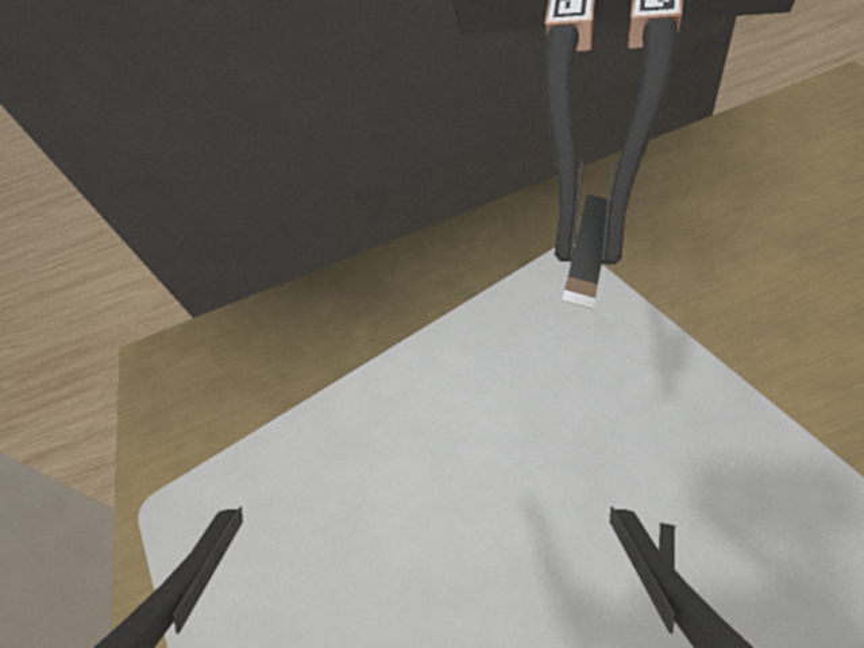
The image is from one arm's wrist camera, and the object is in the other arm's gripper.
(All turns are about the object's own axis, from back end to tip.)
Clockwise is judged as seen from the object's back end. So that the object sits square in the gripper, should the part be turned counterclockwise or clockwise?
Clockwise
